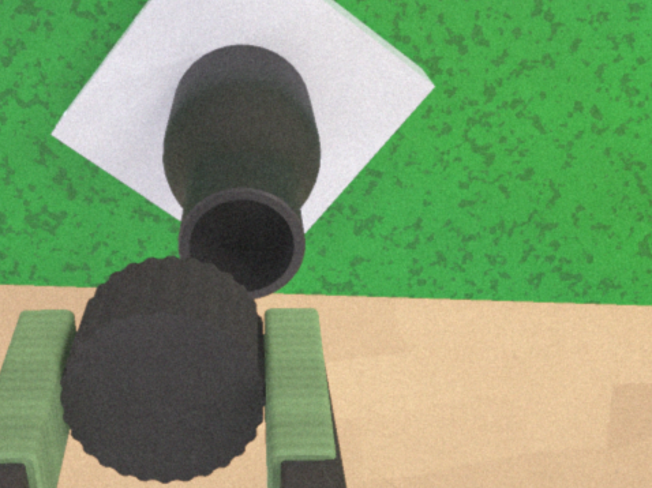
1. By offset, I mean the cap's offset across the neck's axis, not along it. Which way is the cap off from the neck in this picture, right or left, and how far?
Left, 12.2 mm

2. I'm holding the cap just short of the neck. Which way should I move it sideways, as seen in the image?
Right.

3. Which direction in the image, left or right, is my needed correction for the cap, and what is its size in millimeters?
Right, 12.2 mm

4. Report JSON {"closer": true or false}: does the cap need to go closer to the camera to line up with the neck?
{"closer": true}

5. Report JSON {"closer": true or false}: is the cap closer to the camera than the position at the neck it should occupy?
{"closer": false}

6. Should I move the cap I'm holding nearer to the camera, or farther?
I should move it nearer.
